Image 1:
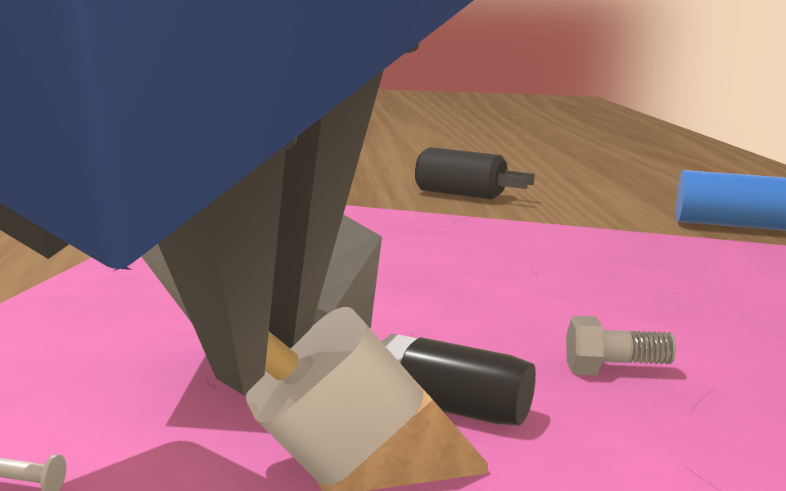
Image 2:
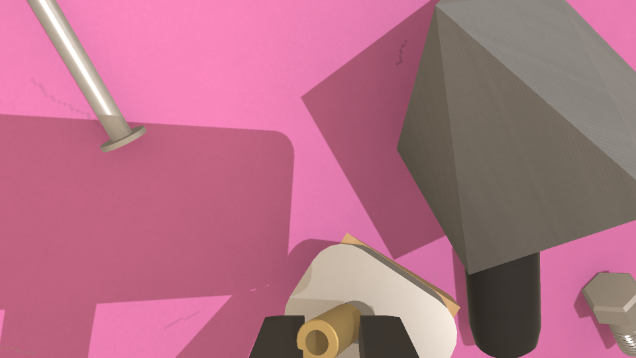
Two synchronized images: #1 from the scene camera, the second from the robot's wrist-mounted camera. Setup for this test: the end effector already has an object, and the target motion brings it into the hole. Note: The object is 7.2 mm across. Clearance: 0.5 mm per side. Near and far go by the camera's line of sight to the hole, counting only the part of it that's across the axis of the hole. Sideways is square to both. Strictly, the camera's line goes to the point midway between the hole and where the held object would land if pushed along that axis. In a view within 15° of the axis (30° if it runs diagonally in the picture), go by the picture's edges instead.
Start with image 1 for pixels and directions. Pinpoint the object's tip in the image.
(286, 366)
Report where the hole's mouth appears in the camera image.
(298, 370)
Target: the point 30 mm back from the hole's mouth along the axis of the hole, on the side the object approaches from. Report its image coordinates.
(211, 277)
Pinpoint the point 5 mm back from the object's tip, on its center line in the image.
(270, 354)
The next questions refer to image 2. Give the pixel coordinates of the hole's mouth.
(355, 321)
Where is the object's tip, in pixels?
(346, 322)
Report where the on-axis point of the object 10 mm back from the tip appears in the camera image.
(329, 334)
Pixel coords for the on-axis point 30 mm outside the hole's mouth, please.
(330, 357)
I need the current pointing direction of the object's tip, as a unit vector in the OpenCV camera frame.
[0.35, 0.09, 0.93]
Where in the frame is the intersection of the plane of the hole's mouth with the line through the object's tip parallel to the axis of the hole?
(348, 320)
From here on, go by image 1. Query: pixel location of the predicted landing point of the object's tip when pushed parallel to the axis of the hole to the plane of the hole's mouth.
(294, 375)
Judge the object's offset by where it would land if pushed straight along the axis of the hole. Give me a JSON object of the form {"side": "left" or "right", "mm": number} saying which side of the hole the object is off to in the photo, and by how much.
{"side": "left", "mm": 1}
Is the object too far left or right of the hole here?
left
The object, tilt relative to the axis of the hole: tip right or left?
right
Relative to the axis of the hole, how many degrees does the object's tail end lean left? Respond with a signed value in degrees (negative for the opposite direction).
7
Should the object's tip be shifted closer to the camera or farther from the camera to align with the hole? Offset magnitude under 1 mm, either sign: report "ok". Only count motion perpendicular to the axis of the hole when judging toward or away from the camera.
ok
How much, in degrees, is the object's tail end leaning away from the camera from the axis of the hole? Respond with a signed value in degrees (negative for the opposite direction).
-6
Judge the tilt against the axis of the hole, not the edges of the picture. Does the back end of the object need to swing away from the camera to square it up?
Yes
